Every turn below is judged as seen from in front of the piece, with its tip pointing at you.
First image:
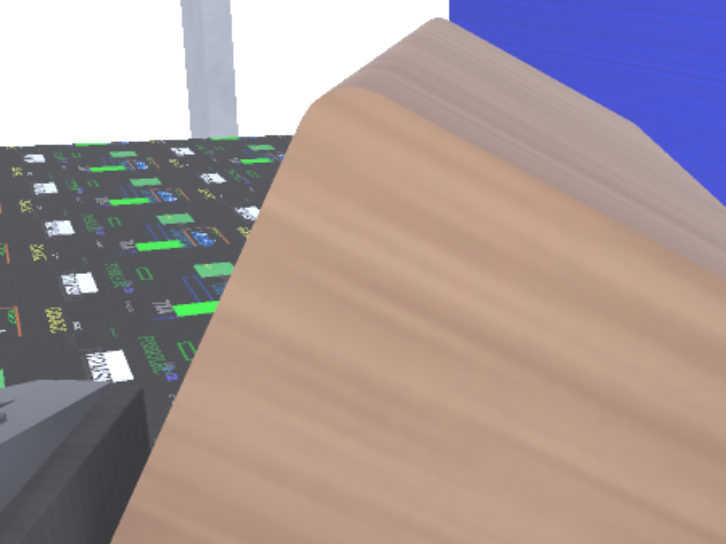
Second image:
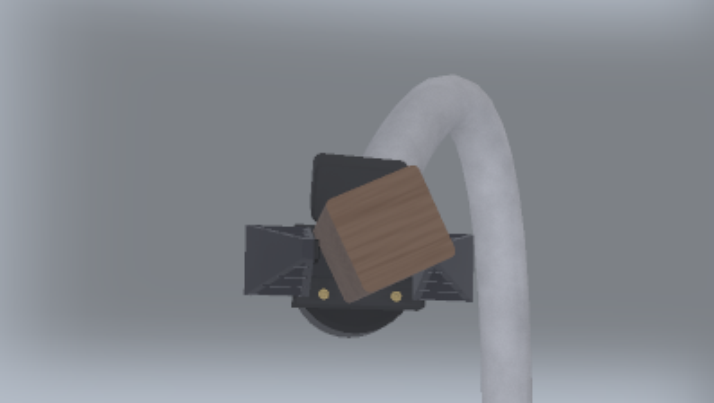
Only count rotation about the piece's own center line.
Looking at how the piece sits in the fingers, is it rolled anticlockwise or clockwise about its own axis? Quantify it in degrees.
anticlockwise, 26°
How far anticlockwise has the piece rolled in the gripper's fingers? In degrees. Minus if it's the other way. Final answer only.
26
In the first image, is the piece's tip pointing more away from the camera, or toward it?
away
